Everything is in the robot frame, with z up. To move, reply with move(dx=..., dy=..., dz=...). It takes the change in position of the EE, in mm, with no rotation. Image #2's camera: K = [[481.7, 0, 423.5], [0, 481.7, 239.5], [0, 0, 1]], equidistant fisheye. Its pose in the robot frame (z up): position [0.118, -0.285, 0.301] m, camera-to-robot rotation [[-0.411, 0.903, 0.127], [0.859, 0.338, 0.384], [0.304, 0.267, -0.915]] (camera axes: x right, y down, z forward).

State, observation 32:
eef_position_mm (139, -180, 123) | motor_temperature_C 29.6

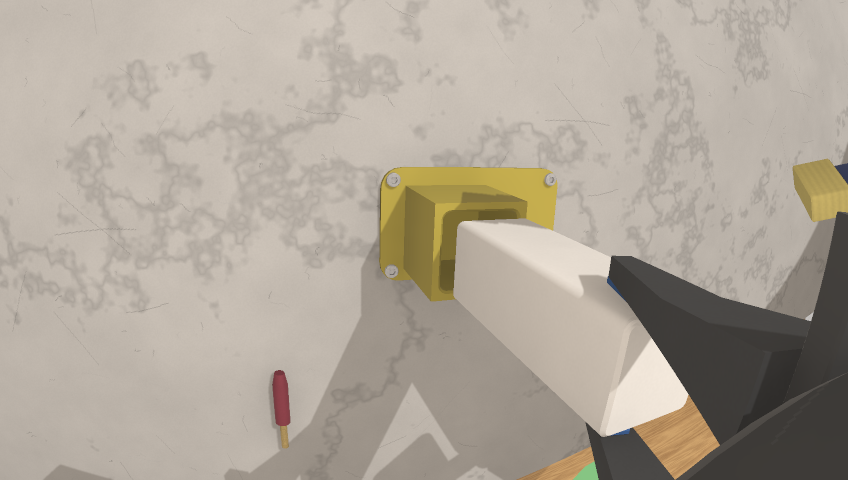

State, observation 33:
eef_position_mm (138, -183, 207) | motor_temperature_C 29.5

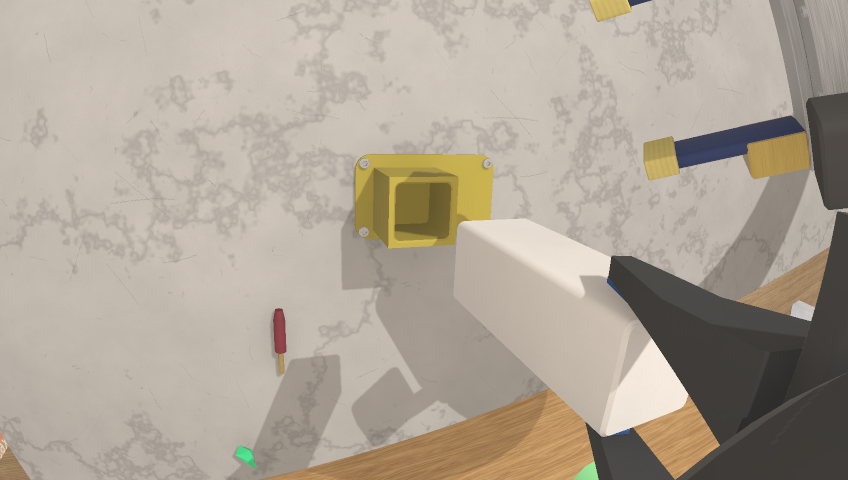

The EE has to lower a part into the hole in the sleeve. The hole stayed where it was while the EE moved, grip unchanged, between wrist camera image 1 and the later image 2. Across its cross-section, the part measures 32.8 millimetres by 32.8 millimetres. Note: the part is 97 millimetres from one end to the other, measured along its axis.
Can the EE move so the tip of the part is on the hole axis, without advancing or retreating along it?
move(dx=0, dy=-1, dz=0)
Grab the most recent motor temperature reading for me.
29.5 C
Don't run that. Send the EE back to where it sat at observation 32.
move(dx=1, dy=3, dz=-84)
